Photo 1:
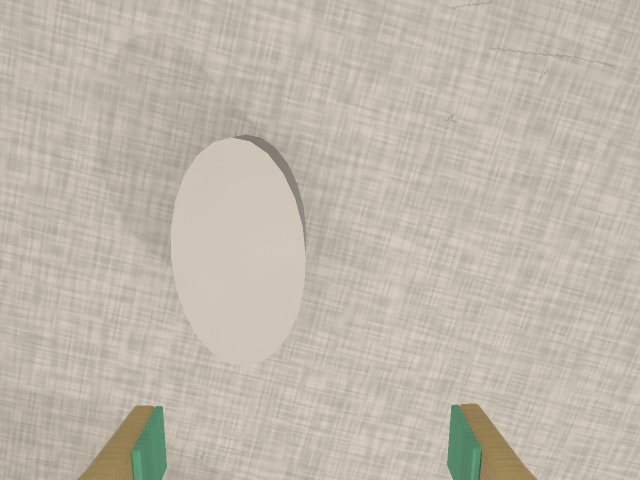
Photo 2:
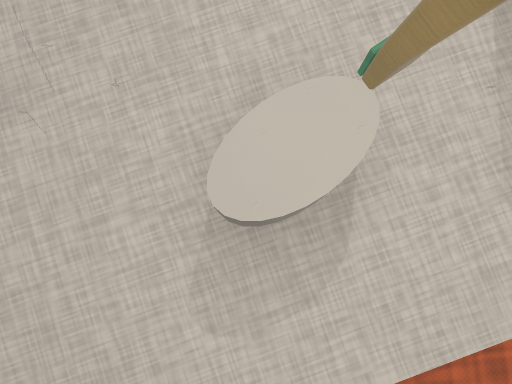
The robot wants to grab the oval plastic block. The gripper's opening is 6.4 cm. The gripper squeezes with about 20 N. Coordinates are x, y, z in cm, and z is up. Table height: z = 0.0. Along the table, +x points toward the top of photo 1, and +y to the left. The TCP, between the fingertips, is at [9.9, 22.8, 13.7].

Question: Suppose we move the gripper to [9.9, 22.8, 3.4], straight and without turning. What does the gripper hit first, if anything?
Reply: The oval plastic block
